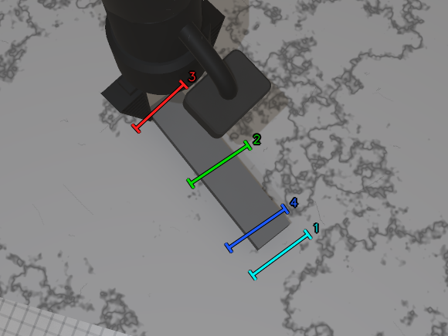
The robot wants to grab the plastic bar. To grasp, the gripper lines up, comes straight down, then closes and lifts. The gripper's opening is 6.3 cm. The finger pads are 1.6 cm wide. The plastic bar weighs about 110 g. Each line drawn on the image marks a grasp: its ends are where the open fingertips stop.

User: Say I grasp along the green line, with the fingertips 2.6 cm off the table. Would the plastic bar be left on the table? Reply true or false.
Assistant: true
